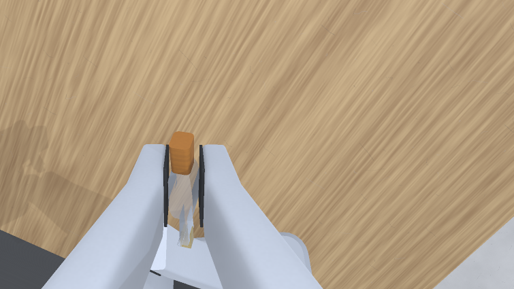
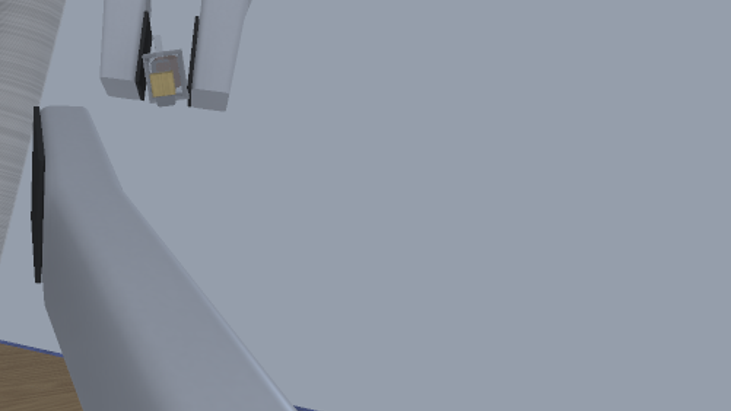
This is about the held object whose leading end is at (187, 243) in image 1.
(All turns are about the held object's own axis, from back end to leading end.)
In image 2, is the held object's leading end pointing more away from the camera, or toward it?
Toward
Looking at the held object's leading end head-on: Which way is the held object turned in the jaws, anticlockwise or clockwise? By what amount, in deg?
Anticlockwise, 15°
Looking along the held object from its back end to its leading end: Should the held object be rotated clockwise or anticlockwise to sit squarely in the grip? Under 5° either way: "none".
Anticlockwise
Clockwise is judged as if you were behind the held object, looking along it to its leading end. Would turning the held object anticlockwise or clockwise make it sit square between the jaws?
Anticlockwise
